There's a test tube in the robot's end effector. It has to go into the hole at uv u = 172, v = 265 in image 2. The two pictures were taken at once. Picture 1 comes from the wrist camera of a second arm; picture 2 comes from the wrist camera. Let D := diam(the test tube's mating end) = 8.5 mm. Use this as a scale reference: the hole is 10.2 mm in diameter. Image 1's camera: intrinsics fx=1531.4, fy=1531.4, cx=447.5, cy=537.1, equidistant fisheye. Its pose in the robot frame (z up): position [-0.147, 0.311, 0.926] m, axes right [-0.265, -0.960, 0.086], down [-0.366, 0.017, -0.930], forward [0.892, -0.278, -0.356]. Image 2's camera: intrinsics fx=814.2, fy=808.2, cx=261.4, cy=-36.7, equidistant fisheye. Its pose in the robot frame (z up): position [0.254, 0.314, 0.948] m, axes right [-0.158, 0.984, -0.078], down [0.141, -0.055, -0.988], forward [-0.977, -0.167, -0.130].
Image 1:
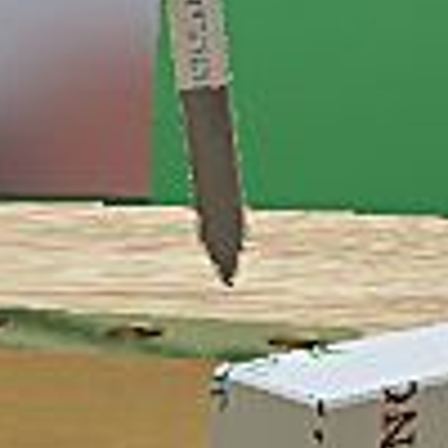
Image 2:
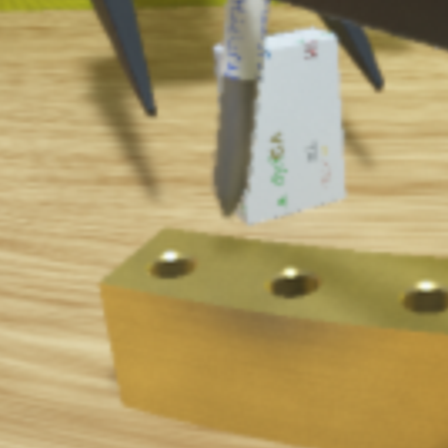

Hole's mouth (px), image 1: (296, 340)
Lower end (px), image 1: (229, 284)
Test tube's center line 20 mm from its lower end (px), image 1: (213, 166)
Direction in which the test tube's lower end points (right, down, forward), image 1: [0.08, 0.91, 0.40]
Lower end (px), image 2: (227, 218)
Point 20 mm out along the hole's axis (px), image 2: (161, 183)
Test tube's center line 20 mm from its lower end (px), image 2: (235, 133)
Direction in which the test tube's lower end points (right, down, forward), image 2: [-0.10, 0.98, 0.15]
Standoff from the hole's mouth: 10.3 mm
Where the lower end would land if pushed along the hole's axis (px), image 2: (231, 260)
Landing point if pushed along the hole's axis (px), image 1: (226, 344)

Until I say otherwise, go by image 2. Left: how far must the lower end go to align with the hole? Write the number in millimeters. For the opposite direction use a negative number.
12.9

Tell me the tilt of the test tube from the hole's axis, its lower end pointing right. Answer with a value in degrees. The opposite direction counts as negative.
-10

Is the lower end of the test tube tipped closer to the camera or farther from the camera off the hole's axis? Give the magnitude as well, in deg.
3° farther

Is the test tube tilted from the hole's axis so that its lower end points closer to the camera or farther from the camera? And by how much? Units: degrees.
3° farther
